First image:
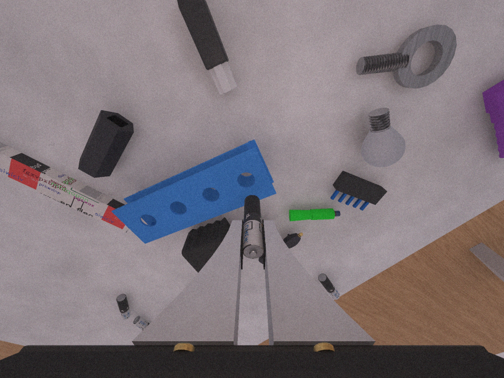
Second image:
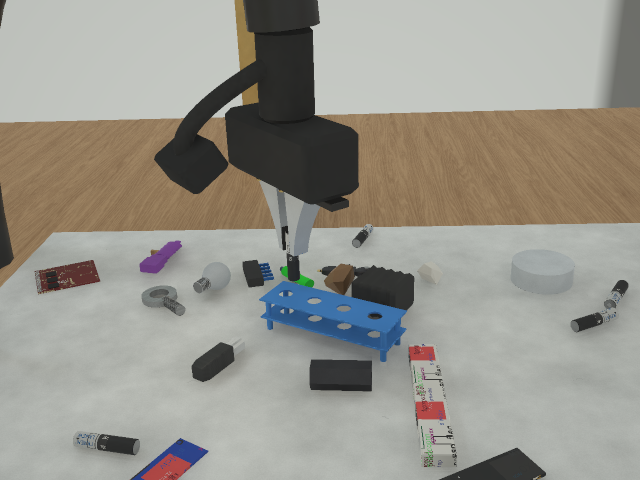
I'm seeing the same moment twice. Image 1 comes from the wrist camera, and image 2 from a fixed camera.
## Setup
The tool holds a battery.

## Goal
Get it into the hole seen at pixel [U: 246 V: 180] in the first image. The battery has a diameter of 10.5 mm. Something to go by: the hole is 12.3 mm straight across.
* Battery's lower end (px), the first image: (252, 201)
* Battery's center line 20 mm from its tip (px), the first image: (252, 220)
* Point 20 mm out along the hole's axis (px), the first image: (245, 196)
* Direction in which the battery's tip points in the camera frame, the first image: [-0.01, -0.51, 0.86]
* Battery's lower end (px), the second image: (294, 278)
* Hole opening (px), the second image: (285, 293)
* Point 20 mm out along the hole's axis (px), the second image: (284, 272)
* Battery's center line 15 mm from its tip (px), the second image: (293, 263)
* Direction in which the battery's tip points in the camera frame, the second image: [0.03, 0.91, 0.40]
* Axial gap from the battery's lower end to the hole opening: 9 mm
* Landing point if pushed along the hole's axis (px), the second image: (294, 287)
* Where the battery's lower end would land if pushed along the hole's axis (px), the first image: (251, 194)
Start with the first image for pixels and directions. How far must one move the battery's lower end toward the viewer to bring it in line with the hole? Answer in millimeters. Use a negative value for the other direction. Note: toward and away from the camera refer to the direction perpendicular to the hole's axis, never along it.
11
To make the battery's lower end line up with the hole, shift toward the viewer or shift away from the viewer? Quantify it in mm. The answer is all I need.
11 mm toward
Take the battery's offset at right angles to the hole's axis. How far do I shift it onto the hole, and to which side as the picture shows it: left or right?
4 mm to the left
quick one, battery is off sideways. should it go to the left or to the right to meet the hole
to the left
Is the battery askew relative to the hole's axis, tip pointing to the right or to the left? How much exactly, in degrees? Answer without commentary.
0 degrees
